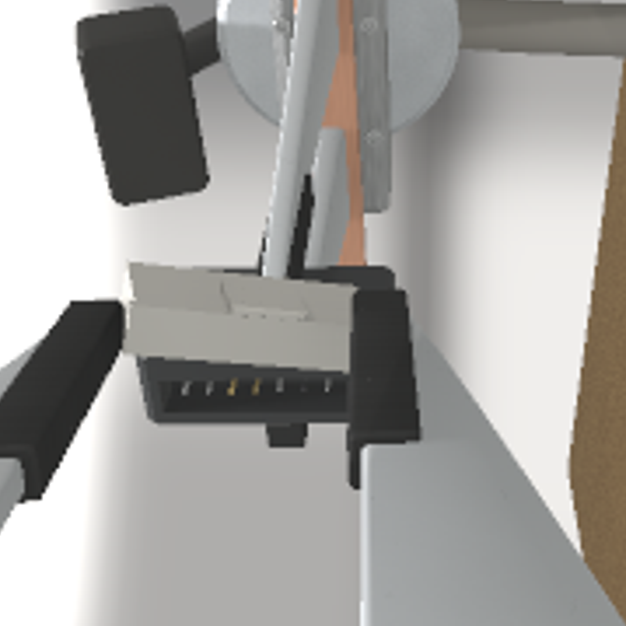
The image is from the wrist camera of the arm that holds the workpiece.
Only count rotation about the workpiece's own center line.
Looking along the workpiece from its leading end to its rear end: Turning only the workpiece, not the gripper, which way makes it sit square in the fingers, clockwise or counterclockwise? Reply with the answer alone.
Clockwise

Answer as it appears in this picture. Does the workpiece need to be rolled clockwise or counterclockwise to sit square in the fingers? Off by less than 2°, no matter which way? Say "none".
Counterclockwise
